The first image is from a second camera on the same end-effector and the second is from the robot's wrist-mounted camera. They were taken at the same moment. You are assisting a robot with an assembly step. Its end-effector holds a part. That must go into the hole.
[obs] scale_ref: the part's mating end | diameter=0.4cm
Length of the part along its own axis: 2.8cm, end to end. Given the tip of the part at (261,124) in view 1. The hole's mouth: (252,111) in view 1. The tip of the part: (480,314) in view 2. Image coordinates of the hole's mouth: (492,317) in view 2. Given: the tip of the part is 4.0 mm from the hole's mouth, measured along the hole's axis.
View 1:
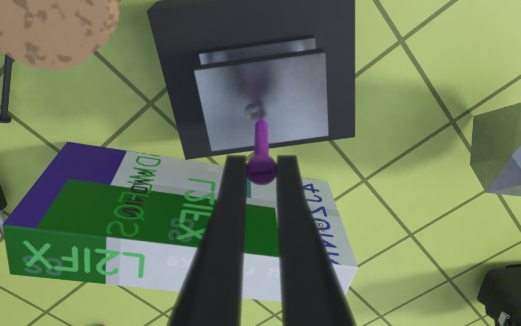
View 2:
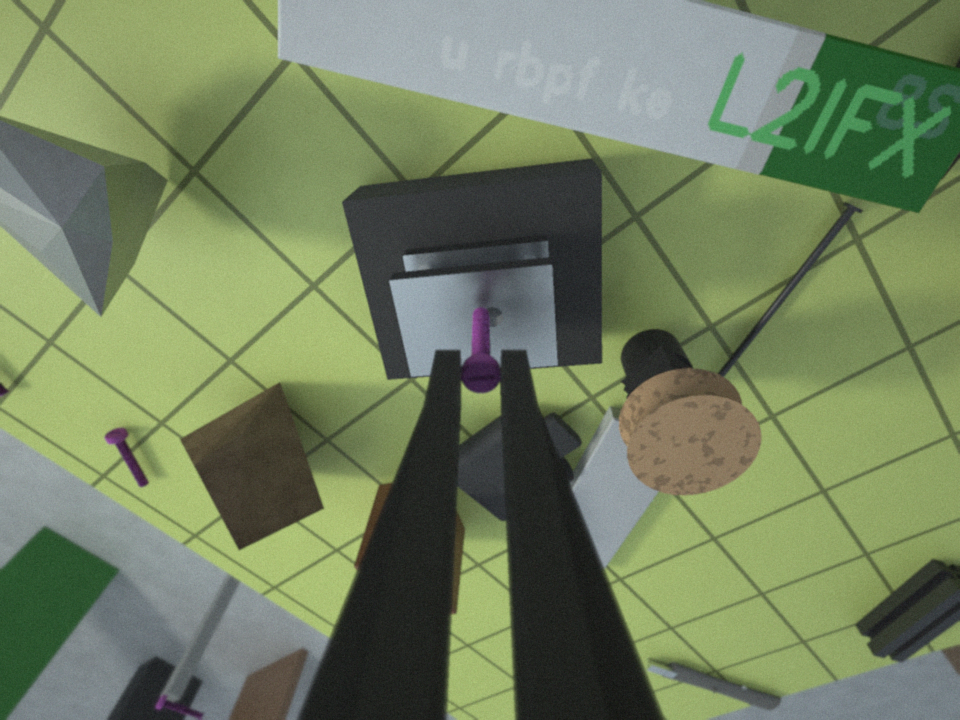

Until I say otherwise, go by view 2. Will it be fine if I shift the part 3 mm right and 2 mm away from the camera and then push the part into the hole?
No. Tilt the part's rear end 3° left, pivoting on its tip. Then make that move, and guide it straight in.
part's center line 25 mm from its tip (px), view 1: (261,167)
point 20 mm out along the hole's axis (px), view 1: (255,141)
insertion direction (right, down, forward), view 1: [-0.05, -0.52, 0.85]
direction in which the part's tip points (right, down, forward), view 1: [0.00, -0.52, 0.86]
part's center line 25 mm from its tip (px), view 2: (480,370)
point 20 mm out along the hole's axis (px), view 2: (488,358)
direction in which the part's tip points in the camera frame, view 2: [0.00, -0.52, 0.86]
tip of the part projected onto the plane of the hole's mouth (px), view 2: (481,307)
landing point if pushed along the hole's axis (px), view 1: (260,119)
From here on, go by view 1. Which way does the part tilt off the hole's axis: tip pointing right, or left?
right
